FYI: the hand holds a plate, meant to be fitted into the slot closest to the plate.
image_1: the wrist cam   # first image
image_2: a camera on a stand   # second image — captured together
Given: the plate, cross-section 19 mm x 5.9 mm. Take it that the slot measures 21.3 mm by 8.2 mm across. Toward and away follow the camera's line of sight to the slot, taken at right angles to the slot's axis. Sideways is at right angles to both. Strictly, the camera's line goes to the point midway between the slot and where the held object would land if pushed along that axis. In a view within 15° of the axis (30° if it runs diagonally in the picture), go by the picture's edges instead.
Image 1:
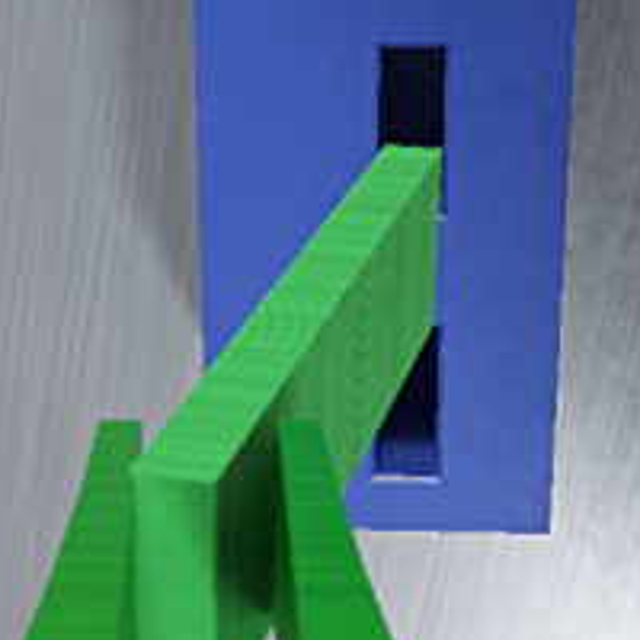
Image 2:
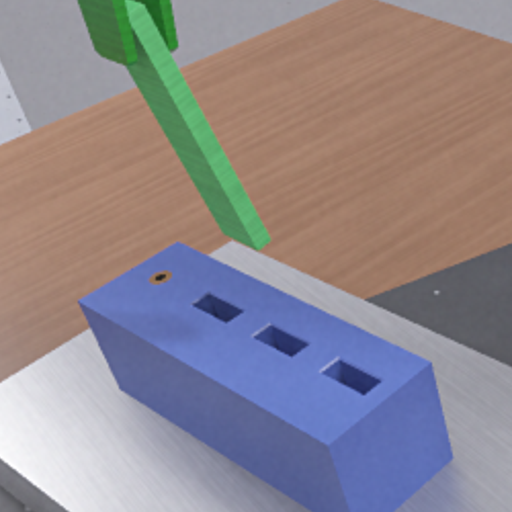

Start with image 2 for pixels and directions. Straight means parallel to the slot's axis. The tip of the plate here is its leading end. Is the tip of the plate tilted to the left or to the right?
The tip is tilted to the right.
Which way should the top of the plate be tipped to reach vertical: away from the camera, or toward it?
away
